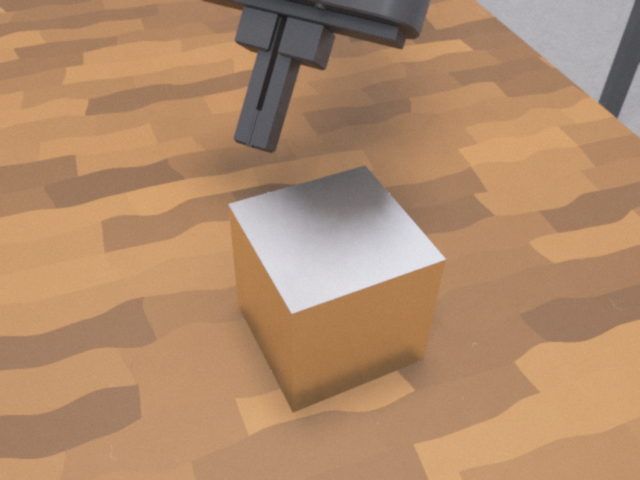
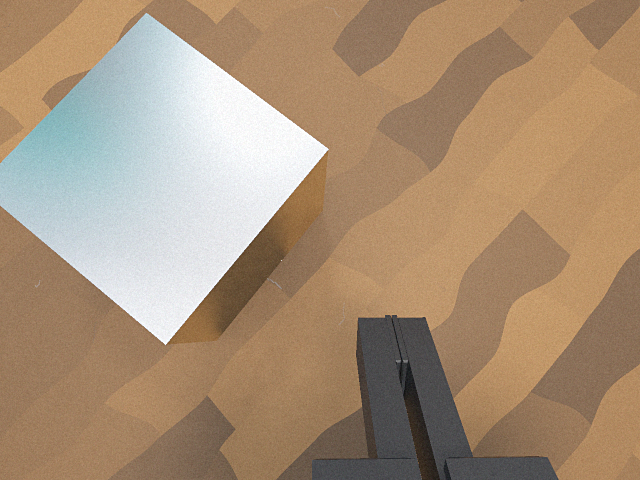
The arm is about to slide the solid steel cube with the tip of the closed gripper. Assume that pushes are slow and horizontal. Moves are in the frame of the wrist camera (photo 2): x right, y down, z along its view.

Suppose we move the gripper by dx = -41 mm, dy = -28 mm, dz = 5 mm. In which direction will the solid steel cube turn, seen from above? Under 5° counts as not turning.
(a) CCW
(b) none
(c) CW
b
